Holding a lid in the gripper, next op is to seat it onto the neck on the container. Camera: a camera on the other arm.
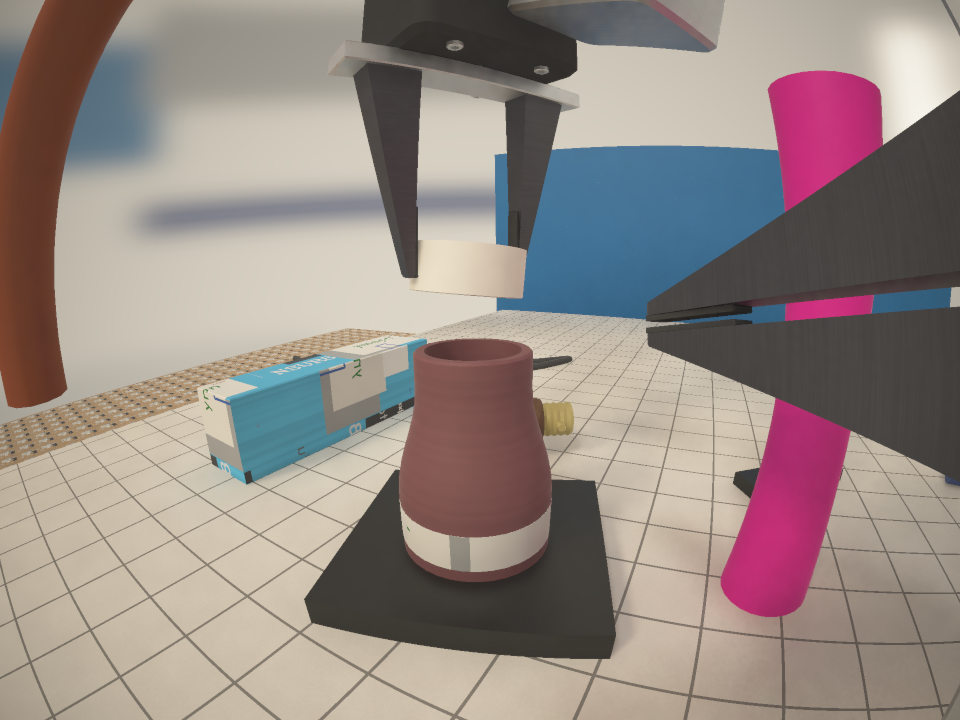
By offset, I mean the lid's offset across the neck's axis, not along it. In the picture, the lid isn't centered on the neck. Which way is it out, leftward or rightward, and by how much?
Leftward, 1.9 mm

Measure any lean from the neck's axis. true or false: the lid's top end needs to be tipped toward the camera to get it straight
true

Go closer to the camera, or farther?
Closer.

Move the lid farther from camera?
No

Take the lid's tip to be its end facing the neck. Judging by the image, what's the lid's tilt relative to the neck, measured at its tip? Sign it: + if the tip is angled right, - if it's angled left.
-5.6°

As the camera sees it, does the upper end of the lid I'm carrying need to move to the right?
No

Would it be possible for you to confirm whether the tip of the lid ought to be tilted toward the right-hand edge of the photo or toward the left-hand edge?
It ought to be tilted toward the right-hand edge.
